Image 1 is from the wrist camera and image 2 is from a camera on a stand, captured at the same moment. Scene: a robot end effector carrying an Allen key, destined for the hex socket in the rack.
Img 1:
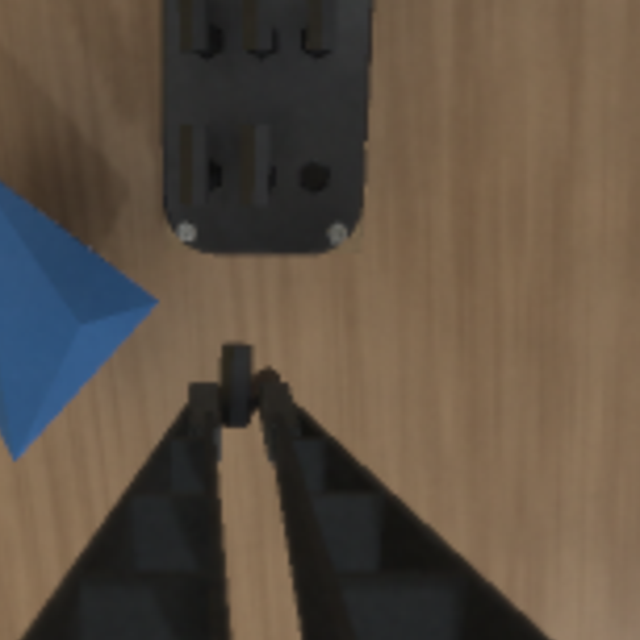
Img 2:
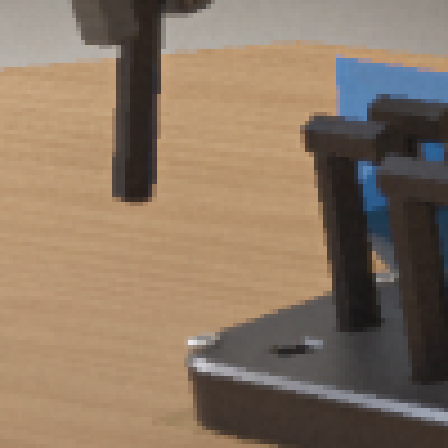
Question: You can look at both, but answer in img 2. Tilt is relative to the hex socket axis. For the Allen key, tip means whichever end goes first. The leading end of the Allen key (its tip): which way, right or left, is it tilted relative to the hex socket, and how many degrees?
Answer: Left, 12°
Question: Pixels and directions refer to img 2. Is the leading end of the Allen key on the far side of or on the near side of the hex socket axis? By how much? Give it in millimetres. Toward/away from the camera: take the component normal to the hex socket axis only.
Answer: Far side, 38.7 mm
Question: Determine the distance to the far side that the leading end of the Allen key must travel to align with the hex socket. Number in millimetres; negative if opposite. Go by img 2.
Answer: -38.7
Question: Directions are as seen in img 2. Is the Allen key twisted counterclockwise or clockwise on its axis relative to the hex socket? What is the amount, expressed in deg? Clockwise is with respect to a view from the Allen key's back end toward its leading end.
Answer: Unclear from this view: probably between 16° clockwise and 18° counterclockwise. A closer look or another angle would help.
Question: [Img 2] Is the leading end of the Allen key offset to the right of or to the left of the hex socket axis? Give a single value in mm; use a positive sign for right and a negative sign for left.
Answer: -18.3
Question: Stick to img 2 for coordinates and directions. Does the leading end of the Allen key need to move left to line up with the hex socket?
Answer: No
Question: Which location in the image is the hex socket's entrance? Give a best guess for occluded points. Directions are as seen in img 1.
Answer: (313, 176)
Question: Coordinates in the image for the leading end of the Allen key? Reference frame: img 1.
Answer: (268, 380)
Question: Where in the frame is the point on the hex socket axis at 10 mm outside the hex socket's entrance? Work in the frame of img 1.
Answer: (314, 181)
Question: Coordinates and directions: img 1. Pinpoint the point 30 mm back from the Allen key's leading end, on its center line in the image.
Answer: (238, 405)
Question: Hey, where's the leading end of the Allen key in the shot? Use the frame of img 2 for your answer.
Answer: (133, 199)
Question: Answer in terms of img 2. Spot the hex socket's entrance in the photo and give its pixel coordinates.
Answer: (295, 347)
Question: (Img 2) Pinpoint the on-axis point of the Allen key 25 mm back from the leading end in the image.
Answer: (141, 23)
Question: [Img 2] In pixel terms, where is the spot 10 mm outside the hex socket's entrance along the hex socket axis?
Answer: (283, 275)
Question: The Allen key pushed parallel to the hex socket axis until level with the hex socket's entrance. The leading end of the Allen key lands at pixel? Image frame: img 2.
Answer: (148, 292)
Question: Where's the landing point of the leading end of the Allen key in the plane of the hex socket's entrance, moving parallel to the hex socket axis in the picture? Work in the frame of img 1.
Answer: (270, 362)
